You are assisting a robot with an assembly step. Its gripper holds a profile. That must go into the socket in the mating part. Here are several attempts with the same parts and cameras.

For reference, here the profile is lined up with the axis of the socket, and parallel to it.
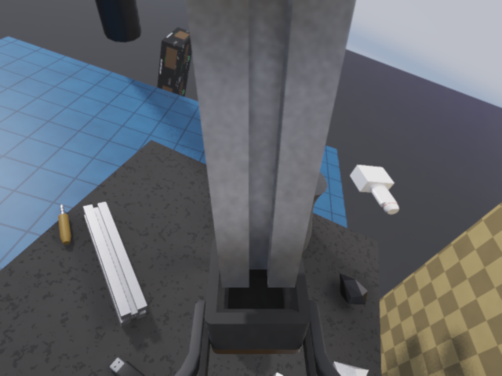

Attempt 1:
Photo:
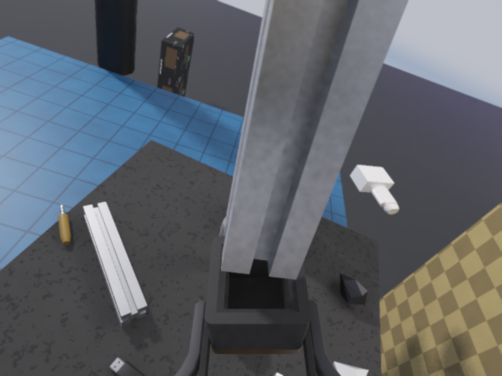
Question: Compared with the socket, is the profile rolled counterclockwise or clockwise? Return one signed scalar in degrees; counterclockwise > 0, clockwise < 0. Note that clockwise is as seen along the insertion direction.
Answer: 0
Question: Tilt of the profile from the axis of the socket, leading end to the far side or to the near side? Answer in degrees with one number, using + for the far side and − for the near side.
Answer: -12
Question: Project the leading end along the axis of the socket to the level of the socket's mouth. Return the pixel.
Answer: (256, 275)

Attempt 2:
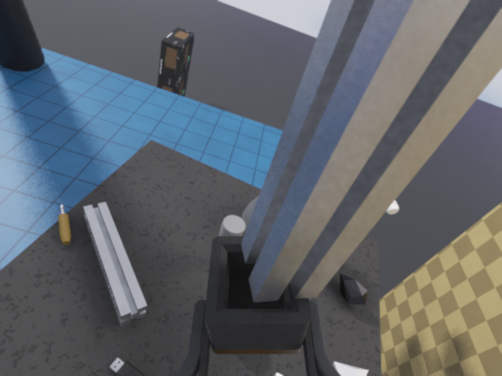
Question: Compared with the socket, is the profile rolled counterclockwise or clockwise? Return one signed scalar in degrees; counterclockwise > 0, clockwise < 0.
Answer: 11
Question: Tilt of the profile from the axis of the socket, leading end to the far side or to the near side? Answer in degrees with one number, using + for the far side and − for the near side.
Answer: -2
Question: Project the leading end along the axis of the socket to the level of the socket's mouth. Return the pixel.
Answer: (276, 275)

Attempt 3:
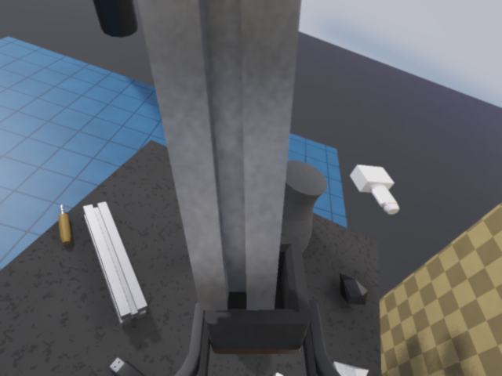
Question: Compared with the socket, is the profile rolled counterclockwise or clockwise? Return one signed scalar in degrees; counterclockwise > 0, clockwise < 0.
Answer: 0
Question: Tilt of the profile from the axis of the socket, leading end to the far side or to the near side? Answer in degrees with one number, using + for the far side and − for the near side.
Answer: -5
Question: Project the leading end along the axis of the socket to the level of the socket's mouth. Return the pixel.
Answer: (238, 289)

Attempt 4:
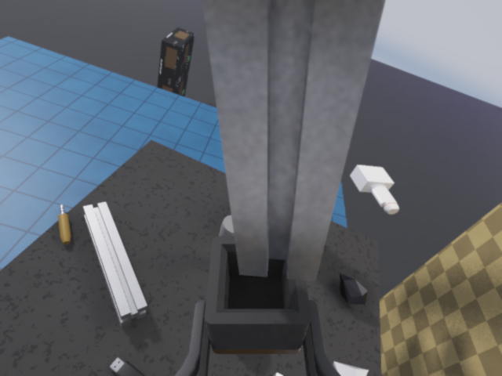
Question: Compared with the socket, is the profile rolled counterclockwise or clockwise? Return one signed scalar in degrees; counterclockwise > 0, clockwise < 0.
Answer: -7
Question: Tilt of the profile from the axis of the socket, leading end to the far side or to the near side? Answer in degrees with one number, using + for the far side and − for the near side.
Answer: 3
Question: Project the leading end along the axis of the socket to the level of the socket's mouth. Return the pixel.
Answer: (275, 275)

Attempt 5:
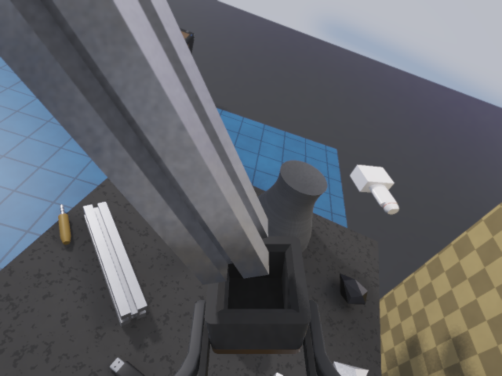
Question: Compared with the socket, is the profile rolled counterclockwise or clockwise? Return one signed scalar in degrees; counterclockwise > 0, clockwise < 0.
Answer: -1
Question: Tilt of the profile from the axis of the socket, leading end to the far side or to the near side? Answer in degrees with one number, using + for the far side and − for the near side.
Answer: -1
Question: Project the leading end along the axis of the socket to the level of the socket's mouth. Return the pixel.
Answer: (237, 267)

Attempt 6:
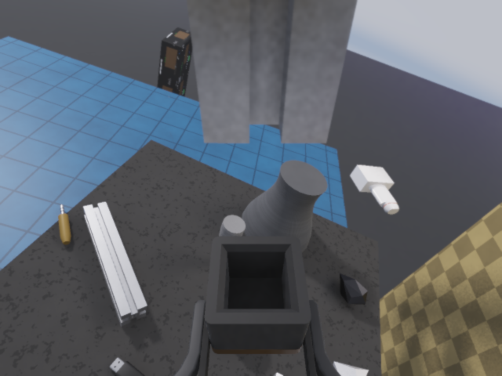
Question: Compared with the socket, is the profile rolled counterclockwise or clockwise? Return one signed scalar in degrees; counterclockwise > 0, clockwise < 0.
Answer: 0
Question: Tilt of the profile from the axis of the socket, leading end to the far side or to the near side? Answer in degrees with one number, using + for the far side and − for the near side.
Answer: 0
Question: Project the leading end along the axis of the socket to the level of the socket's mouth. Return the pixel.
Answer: (257, 275)

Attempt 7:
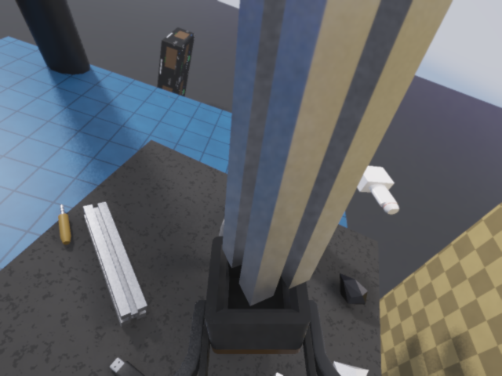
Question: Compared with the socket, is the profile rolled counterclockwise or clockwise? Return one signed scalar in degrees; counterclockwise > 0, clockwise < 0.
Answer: 26
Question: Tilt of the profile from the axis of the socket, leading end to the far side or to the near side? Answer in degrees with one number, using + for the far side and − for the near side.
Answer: 1
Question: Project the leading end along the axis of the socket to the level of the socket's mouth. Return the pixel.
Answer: (264, 275)
